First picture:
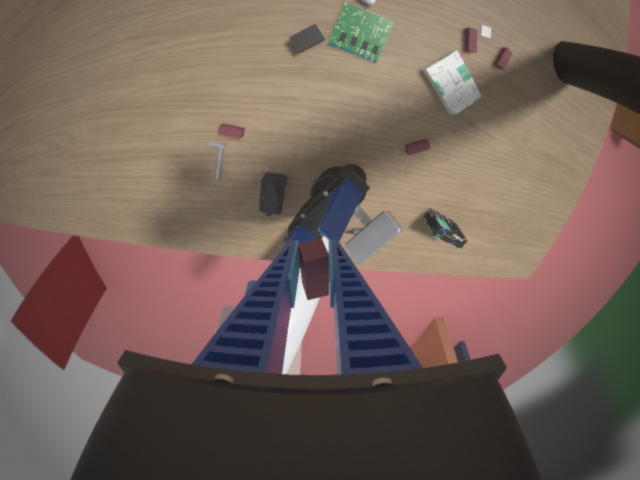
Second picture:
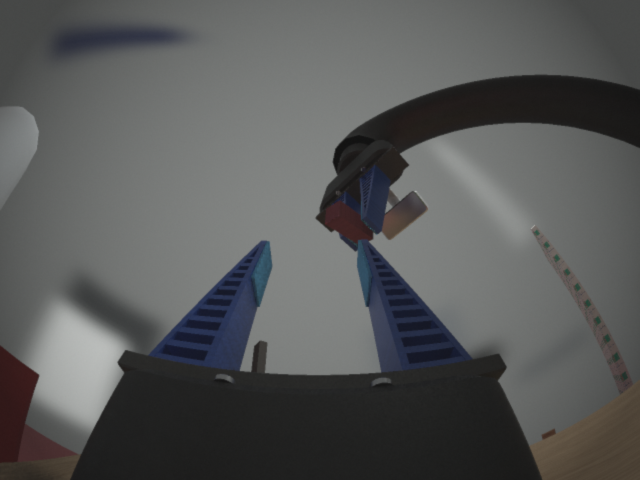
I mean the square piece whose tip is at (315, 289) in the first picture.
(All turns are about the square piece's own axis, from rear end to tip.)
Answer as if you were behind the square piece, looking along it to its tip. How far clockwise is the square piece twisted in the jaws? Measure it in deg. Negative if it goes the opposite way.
-17
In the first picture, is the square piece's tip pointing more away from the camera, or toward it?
away
